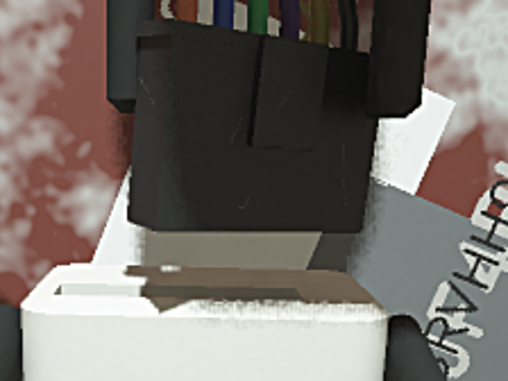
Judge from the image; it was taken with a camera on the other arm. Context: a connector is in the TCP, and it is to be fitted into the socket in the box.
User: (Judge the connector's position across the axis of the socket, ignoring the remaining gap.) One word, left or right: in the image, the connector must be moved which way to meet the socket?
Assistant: left
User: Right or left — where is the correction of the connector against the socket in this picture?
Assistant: Left
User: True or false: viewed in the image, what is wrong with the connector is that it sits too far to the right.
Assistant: True
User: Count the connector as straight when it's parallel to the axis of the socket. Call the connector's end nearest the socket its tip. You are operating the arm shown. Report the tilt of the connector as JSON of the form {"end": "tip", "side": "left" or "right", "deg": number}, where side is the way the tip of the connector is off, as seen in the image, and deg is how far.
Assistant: {"end": "tip", "side": "left", "deg": 4}
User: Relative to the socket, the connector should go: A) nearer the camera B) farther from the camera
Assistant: B
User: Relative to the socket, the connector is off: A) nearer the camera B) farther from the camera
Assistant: A
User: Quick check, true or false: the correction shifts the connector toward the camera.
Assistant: False
